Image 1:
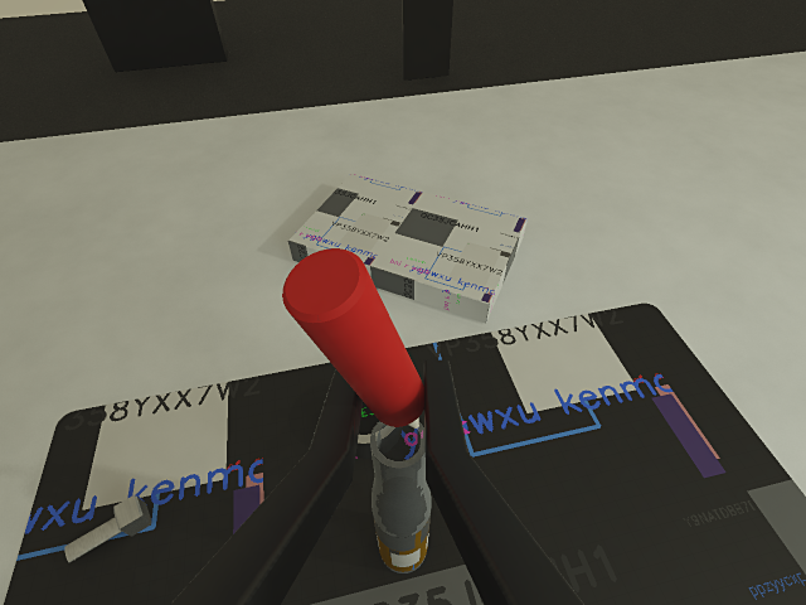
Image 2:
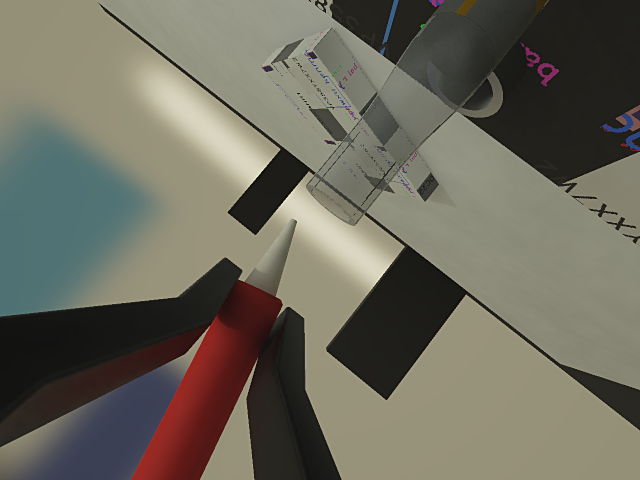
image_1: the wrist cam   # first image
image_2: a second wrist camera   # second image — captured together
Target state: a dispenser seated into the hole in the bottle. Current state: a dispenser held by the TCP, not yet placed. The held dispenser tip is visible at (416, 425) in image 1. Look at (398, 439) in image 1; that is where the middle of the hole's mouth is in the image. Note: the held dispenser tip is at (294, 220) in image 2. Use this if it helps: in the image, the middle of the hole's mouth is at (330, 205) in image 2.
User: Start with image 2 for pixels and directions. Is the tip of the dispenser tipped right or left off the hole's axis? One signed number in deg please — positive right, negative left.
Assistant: -12.9

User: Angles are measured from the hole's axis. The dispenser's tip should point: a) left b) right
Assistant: b

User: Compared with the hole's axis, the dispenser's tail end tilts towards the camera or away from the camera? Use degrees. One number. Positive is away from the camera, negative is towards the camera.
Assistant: -8.3
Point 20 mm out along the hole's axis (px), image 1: (397, 408)
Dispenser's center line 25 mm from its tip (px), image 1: (396, 395)
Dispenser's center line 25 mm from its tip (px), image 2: (253, 301)
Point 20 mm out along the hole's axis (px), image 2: (286, 260)
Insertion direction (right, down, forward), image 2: [0.63, -0.77, 0.09]
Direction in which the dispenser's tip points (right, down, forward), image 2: [0.42, -0.88, 0.21]
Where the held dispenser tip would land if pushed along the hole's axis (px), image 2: (316, 193)
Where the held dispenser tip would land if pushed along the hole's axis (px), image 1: (415, 440)

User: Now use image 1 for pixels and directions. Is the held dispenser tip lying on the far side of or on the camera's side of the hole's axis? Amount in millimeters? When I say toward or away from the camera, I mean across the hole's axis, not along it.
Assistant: 0 mm
